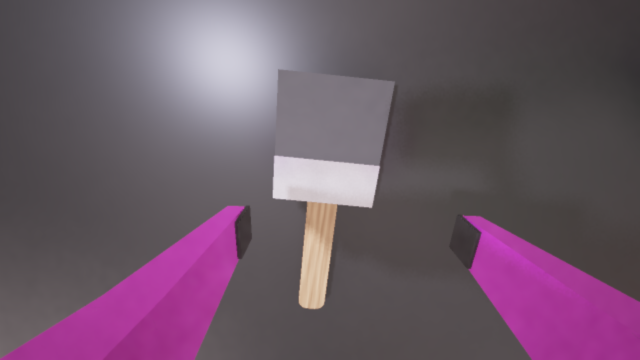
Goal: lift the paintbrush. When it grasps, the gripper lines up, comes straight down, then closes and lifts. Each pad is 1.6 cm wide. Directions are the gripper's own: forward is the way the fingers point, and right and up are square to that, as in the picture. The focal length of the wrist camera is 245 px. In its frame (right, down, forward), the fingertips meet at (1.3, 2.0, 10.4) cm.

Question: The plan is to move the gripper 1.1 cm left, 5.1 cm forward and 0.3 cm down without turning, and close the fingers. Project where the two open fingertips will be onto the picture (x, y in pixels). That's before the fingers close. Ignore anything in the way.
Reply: (256, 185) and (392, 190)

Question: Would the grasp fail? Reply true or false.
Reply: false
